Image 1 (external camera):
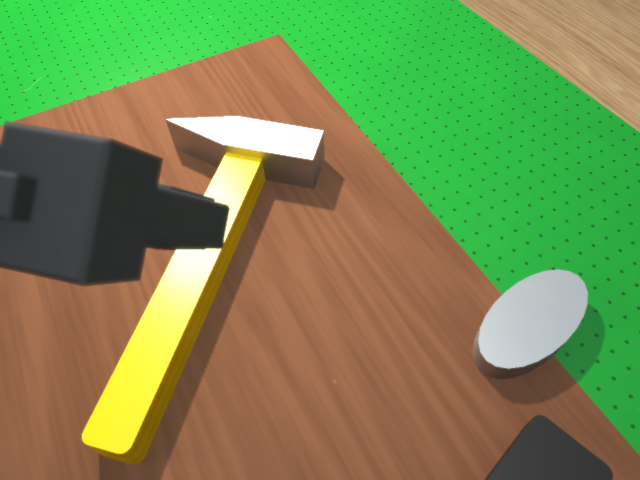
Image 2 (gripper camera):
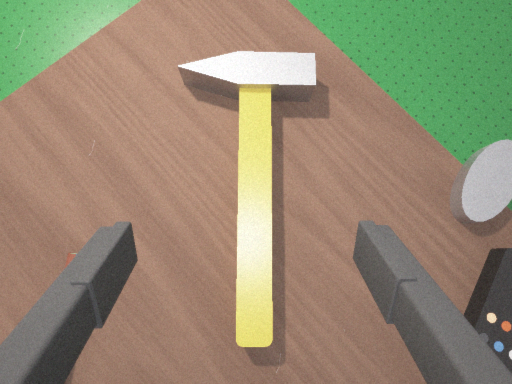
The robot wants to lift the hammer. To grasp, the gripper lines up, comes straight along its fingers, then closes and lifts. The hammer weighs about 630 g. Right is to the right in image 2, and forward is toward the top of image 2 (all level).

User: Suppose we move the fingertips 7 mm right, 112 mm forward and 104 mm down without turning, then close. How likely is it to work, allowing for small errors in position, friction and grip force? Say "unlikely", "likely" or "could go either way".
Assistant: likely

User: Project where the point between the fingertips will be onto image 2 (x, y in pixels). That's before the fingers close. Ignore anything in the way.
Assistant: (255, 109)

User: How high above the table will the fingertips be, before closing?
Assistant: 17 mm

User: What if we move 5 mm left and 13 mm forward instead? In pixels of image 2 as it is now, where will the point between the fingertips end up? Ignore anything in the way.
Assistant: (234, 210)

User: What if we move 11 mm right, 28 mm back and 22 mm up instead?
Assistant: (277, 321)

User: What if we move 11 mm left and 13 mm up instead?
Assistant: (219, 239)

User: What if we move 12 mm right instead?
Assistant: (273, 240)

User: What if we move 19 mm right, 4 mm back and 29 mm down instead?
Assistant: (282, 250)

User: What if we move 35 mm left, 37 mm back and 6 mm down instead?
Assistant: (162, 330)

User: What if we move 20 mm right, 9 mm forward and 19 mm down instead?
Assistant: (285, 224)
